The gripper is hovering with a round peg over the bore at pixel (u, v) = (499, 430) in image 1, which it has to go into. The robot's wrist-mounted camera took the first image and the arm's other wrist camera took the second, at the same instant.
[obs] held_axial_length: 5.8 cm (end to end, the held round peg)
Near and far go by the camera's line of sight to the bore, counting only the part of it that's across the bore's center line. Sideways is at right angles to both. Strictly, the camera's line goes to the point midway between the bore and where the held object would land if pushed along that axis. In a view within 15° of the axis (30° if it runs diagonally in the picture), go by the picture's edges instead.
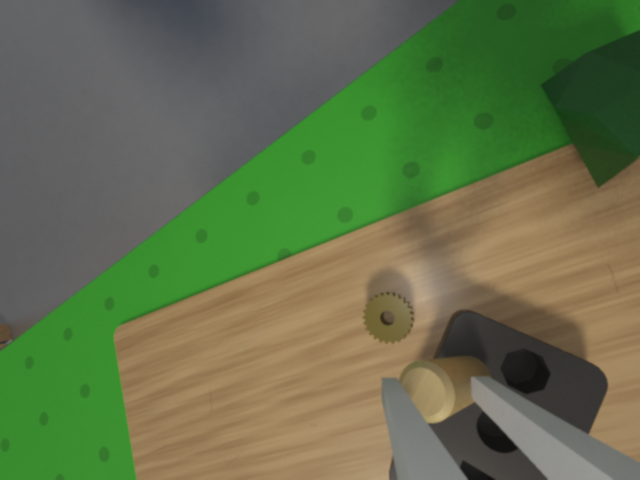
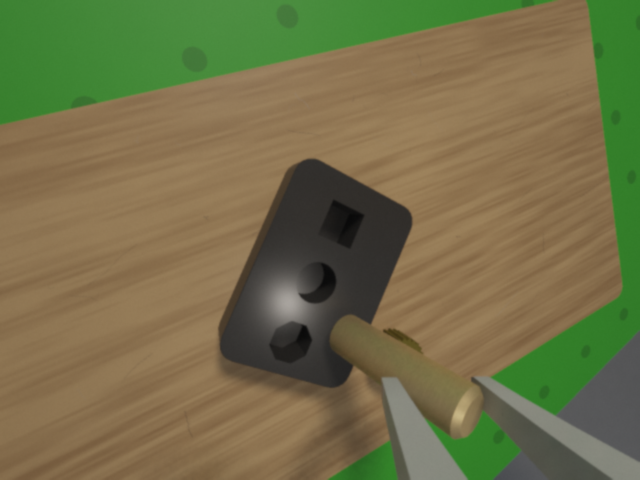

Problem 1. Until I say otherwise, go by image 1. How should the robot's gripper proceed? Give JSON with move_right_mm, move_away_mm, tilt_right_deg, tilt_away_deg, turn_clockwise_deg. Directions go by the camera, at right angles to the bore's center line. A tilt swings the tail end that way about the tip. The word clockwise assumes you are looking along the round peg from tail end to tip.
{"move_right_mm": 0.8, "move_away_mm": 23.9, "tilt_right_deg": 14, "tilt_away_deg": 15, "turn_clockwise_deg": 0}
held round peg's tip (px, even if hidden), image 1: (470, 376)
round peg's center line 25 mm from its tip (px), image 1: (454, 381)
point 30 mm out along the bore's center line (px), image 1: (518, 466)
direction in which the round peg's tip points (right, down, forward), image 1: [0.60, 0.25, 0.76]
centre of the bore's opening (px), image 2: (316, 283)
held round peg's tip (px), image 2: (342, 331)
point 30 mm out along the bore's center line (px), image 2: (344, 303)
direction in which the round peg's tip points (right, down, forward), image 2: [-0.61, -0.22, 0.76]
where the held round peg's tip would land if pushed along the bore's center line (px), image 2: (339, 328)
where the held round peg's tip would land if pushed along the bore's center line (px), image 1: (469, 374)
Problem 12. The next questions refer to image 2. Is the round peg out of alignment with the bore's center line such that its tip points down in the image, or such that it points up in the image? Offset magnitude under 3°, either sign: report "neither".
up
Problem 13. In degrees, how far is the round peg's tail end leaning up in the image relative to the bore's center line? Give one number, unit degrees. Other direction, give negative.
-8
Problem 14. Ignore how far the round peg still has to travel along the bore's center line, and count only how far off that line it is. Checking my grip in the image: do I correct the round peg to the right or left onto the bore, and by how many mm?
Left, 10.4 mm
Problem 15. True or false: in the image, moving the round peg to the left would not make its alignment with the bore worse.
True
